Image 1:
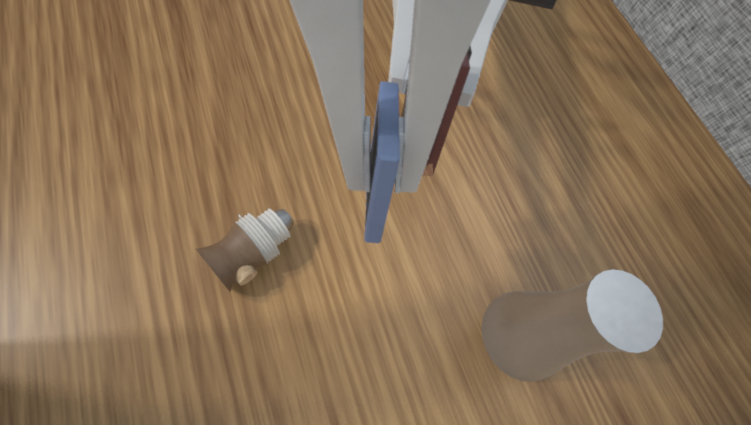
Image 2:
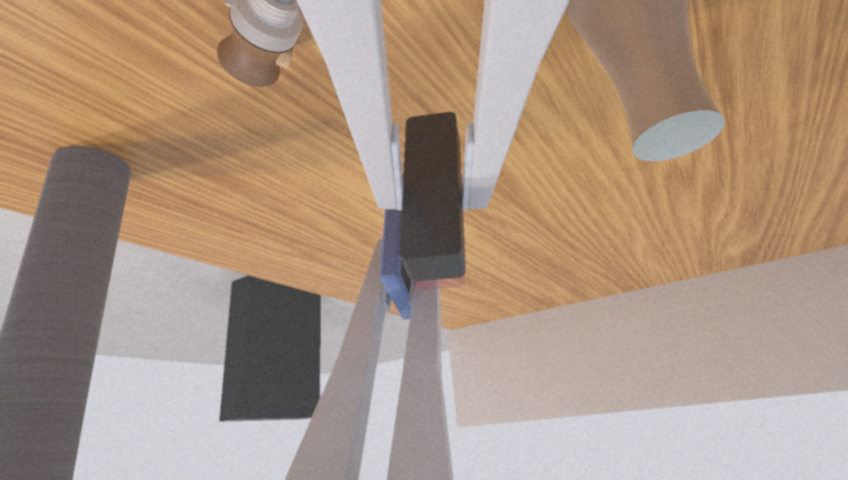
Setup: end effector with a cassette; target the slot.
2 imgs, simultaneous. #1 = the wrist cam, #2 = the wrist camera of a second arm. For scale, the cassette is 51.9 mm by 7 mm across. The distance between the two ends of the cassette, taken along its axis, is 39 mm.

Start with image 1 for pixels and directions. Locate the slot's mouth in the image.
[430, 127]
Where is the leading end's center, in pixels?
[381, 132]
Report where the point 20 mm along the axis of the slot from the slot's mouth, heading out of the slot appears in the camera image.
[432, 163]
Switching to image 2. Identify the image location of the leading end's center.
[391, 220]
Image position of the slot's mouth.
[440, 218]
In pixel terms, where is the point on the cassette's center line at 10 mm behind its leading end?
[397, 234]
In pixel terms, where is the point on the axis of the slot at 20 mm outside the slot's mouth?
[447, 246]
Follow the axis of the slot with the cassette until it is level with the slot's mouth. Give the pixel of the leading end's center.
[390, 216]
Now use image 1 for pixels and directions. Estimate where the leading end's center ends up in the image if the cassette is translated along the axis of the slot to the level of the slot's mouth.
[381, 128]
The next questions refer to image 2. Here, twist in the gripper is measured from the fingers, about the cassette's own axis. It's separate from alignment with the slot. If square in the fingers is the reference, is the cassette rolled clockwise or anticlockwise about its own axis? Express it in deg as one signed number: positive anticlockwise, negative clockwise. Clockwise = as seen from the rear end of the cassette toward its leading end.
-6
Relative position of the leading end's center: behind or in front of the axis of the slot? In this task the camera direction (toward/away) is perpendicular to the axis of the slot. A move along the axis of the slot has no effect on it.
behind
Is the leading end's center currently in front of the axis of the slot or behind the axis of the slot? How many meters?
behind, 0.009 m
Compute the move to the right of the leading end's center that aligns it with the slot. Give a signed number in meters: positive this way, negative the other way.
0.019
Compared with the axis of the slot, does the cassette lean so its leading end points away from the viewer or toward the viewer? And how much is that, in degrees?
0°
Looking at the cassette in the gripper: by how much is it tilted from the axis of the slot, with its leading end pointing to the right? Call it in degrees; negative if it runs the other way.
-1
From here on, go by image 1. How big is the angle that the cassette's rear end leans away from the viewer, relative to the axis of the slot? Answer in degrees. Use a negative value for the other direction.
0
